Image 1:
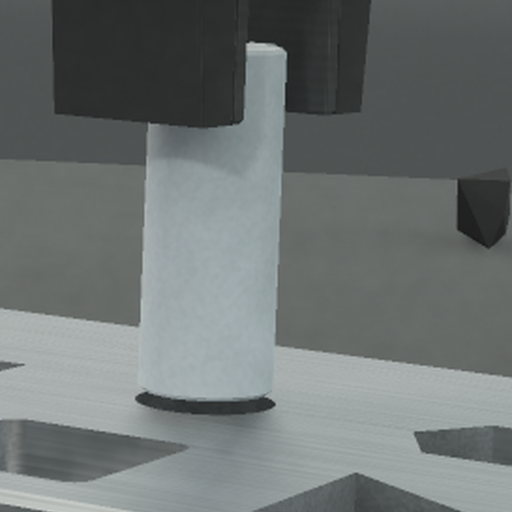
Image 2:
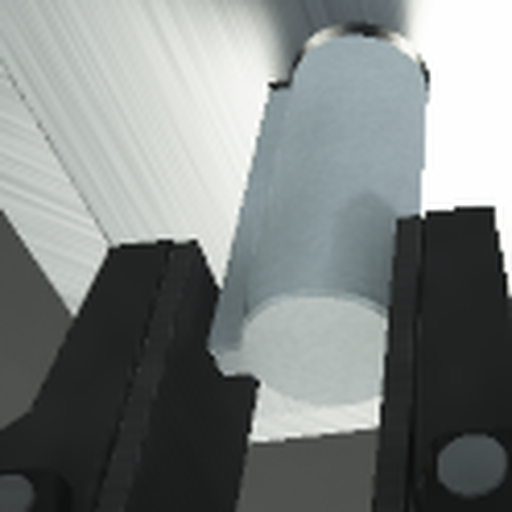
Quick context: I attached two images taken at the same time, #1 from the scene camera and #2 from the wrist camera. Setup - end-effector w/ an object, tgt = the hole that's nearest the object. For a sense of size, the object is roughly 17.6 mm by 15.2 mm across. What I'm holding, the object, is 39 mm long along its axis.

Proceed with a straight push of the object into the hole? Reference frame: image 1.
Not yet. Roll the object 3 degrees counterclockwise, as seen from its rear end. Then push it straight in.
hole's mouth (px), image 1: (205, 401)
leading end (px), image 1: (205, 389)
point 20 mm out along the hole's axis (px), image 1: (212, 223)
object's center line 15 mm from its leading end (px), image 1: (210, 256)
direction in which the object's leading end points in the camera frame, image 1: [-0.04, 1.00, 0.04]
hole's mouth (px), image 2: (361, 84)
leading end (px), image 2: (360, 92)
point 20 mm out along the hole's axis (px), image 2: (345, 202)
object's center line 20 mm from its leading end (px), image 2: (344, 211)
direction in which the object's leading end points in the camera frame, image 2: [0.02, -0.70, 0.71]
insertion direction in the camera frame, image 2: [0.02, -0.70, 0.71]
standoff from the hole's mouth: 1.3 mm
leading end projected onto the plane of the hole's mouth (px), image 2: (361, 85)
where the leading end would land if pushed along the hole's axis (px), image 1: (204, 401)
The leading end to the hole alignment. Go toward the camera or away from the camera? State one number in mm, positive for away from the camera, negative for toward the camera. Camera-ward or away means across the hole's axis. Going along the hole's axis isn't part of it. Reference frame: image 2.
-0.1
